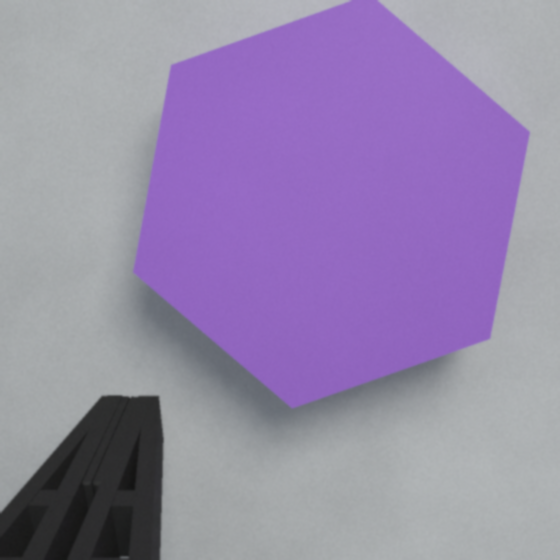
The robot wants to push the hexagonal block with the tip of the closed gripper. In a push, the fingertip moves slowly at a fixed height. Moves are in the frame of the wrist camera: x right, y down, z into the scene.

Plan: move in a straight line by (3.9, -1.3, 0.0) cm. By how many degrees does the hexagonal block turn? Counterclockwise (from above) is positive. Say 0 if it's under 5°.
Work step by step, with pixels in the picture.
The push goes from (133, 417) to (313, 358).
In the picture, it goes mostly right.
The center of mass is at (327, 206).
The push's line passes below the center of mass.
Pushing right, below the center of mass, turns it counterclockwise.
Answer: 19

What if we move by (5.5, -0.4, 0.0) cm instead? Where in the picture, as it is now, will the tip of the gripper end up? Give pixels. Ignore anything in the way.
(387, 400)

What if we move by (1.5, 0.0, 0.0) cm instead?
(204, 417)
